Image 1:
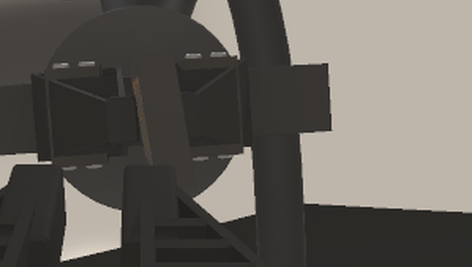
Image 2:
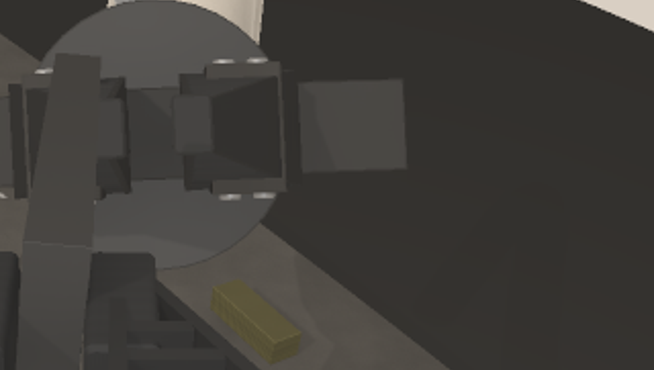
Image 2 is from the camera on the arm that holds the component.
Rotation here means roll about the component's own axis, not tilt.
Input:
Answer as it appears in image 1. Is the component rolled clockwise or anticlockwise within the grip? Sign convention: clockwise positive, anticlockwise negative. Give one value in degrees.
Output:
-6

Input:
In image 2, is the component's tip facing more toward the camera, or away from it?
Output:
Away

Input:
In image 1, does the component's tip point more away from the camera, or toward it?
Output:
Toward
